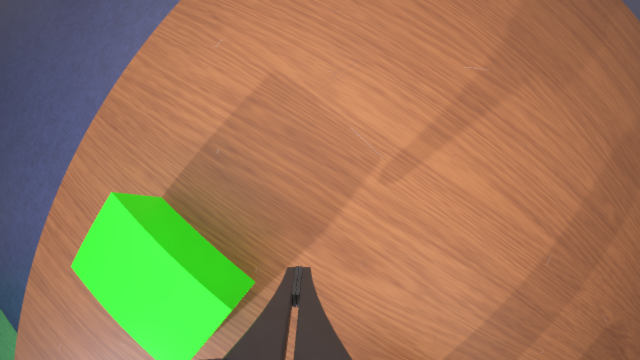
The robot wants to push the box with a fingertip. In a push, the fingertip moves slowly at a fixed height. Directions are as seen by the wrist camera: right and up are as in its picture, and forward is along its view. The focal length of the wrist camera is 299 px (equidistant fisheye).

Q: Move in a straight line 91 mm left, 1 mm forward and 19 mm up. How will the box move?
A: It slides, and turns counterclockwise by about 15° (seen from above).

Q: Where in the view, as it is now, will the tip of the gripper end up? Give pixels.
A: (151, 232)

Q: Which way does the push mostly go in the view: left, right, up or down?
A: left

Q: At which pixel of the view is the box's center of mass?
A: (163, 277)

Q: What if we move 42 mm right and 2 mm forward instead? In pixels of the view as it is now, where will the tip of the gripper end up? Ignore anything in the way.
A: (373, 269)

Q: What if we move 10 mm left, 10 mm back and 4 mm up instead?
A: (278, 269)
